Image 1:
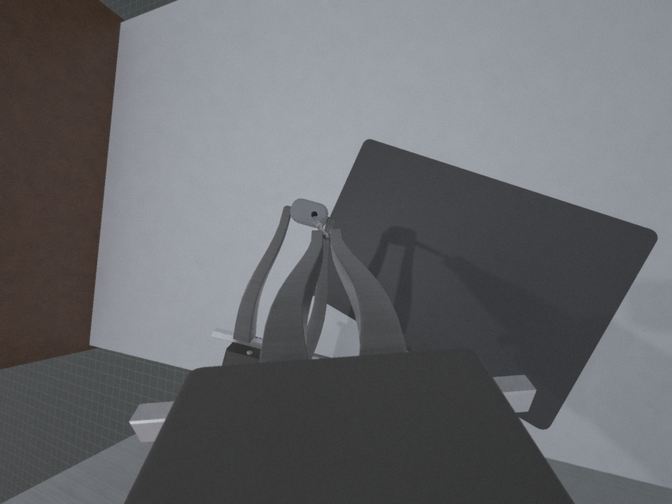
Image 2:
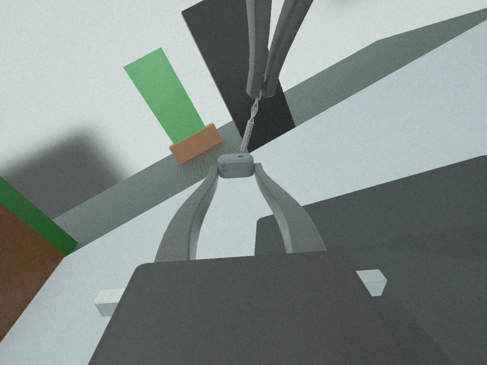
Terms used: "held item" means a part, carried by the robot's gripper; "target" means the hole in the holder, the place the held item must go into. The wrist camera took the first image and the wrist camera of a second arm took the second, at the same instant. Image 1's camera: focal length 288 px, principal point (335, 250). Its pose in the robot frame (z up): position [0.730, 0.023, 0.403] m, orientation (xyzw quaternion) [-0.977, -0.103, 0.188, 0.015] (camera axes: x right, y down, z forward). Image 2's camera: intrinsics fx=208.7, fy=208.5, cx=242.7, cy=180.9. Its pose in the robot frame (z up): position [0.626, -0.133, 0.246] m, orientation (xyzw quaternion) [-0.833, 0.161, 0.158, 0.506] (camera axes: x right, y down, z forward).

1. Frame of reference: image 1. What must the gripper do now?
Swing the part's rear end 11° left and 17° up in the image, pivoting on its leading end. Move the part 0.8 mm left and 4.3 mm up in the image. Then guide it straight in.
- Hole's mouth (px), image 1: (314, 214)
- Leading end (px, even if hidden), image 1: (314, 218)
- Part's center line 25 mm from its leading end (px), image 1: (319, 225)
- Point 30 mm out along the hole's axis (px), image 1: (312, 210)
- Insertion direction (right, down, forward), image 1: [-0.02, -0.01, 1.00]
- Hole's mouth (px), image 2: (240, 156)
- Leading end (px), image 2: (242, 150)
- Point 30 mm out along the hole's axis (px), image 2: (239, 122)
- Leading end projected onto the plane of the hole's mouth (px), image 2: (243, 157)
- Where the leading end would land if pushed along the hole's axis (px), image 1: (315, 219)
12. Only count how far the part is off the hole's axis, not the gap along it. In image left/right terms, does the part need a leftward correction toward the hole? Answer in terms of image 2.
Yes
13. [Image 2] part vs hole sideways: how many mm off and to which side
2.1 mm, right
